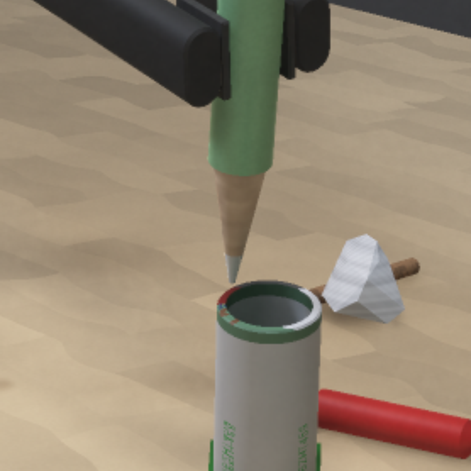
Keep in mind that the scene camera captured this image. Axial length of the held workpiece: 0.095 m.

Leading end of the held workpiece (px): [232, 281]
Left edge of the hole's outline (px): [225, 303]
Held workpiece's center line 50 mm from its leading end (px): [247, 50]
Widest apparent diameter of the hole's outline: 87 px
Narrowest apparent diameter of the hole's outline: 43 px
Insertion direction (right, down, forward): [-0.02, 0.94, 0.34]
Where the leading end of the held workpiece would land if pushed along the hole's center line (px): [231, 289]
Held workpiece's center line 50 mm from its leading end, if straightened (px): [237, 48]
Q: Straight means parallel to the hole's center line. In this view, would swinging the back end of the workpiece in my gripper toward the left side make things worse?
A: No
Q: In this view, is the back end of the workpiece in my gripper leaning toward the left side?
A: No
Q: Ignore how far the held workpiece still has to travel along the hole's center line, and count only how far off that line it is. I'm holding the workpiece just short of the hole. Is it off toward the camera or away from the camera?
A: It's off away from the camera.
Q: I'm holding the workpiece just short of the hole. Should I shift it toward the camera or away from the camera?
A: I should shift it toward the camera.
